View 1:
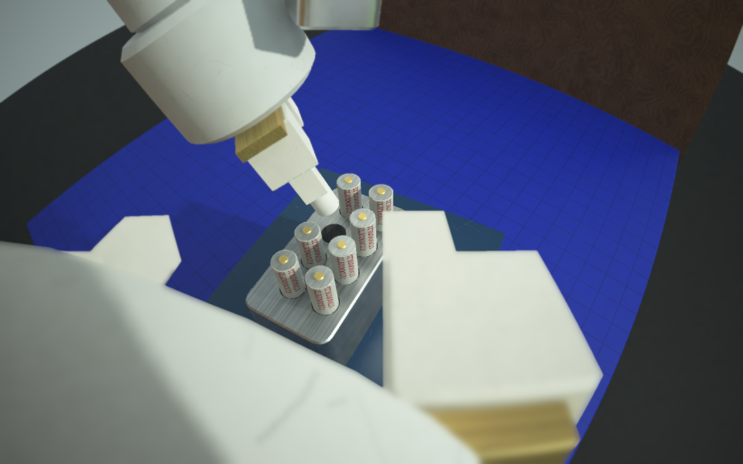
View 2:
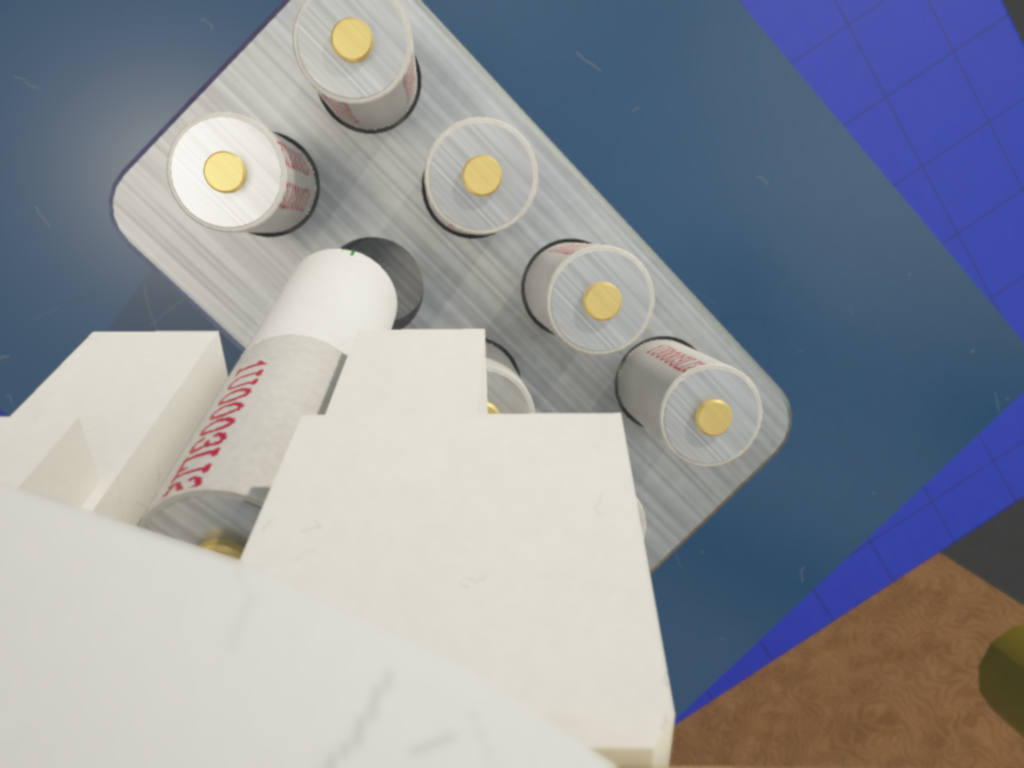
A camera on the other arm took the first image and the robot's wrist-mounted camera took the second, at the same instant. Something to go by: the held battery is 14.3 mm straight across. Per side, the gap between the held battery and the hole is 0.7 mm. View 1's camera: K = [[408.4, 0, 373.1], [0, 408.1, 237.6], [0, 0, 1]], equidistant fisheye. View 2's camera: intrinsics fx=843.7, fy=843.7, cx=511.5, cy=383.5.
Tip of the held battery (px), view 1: [328, 207]
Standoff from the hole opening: 21.0 mm
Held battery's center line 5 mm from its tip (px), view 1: [324, 201]
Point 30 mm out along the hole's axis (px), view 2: [355, 303]
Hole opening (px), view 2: [373, 287]
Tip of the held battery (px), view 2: [342, 298]
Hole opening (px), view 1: [333, 233]

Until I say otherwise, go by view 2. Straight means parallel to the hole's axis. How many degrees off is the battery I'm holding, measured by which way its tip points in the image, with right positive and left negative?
5.8°

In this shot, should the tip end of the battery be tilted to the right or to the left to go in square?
It should be tilted to the left.

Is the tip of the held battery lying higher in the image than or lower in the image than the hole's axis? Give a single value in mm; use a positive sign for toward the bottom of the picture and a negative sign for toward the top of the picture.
0.1
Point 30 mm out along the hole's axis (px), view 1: [327, 199]

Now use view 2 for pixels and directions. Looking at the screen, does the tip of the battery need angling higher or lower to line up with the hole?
Lower

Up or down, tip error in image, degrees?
Up 20.2°
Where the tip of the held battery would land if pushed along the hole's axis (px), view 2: [357, 288]
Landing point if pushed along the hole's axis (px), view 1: [332, 230]

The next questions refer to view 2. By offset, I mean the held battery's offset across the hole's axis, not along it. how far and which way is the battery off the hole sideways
2.5 mm left

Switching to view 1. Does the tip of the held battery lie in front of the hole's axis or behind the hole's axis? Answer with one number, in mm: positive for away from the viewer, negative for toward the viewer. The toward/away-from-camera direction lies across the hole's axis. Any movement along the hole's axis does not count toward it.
2.4

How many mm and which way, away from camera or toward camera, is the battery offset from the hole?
2.4 mm away from the camera.
